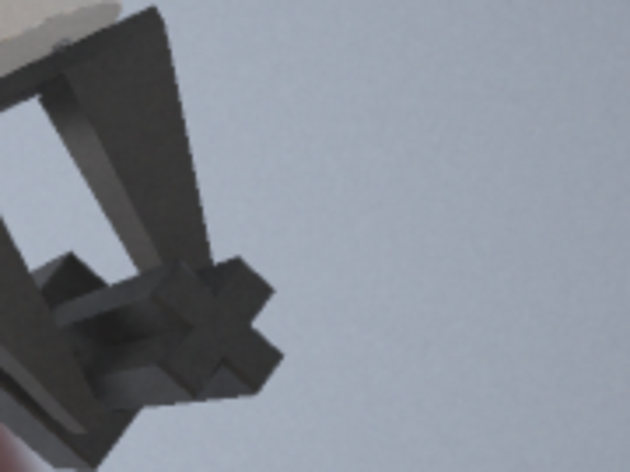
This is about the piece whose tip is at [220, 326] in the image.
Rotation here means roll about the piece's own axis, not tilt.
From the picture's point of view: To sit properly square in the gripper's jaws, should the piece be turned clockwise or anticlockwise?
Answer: Clockwise

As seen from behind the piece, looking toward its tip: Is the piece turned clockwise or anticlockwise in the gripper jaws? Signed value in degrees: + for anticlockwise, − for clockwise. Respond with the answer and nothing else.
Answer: -21

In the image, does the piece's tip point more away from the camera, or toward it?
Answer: Toward
